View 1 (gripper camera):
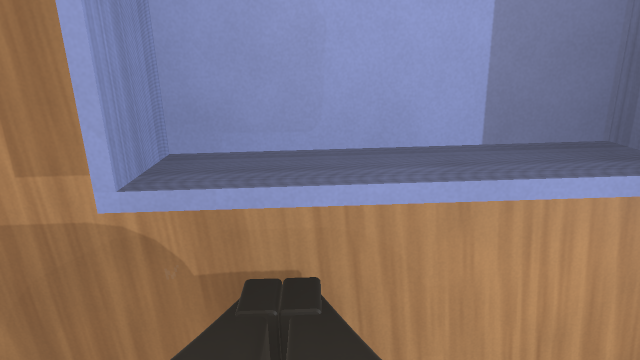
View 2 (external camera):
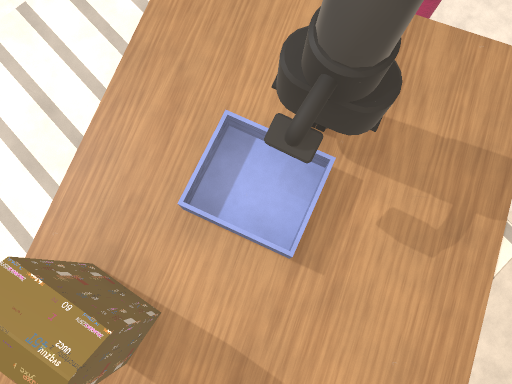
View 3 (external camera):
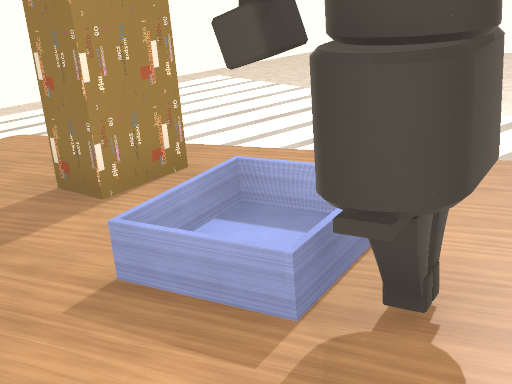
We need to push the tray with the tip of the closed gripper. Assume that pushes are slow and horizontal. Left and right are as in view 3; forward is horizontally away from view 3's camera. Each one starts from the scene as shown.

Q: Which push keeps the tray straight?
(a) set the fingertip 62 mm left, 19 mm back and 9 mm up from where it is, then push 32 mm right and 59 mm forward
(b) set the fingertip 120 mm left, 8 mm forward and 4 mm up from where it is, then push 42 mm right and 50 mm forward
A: (b)

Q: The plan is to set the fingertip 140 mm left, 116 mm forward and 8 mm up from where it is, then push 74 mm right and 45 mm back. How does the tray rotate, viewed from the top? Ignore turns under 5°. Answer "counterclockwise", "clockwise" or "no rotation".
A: no rotation

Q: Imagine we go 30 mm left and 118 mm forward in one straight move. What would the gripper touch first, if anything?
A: The tray
